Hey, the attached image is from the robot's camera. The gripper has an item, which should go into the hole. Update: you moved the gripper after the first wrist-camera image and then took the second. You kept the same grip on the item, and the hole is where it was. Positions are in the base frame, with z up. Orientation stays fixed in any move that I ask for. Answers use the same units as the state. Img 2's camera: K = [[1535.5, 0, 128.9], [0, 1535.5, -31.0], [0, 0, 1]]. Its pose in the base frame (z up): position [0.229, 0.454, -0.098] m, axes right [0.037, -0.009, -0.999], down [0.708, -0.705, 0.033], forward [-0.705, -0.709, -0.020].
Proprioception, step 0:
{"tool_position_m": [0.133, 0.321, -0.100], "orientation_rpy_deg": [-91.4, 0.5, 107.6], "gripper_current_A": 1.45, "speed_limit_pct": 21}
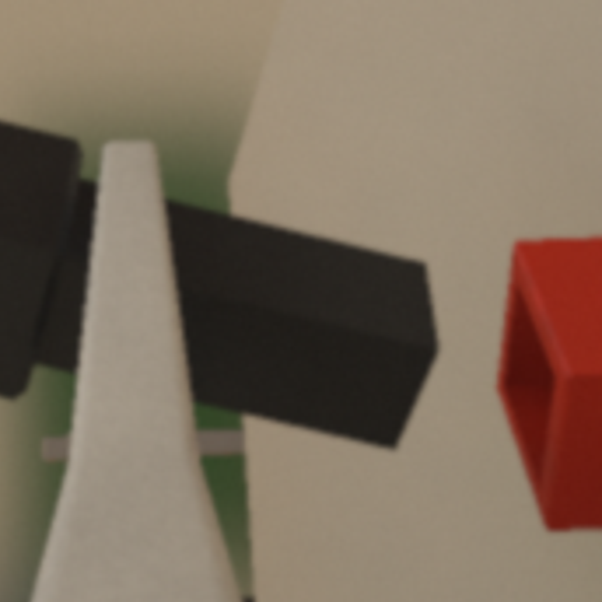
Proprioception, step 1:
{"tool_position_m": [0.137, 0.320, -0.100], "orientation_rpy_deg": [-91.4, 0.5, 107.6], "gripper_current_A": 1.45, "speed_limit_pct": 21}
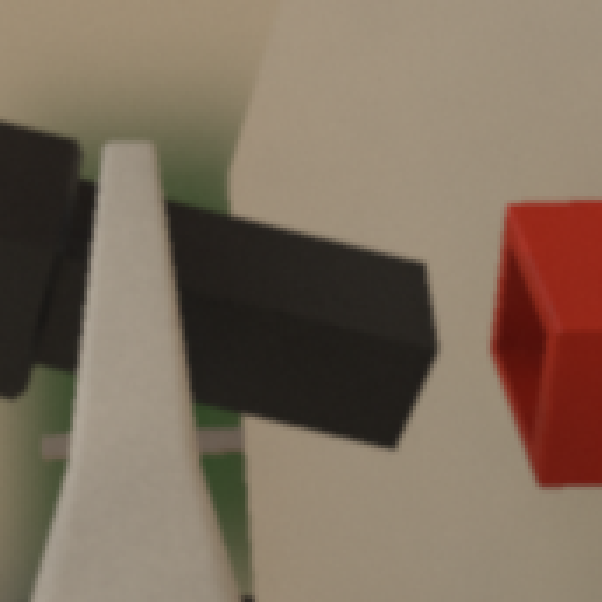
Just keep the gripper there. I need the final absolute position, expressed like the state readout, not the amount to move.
[0.137, 0.320, -0.100]
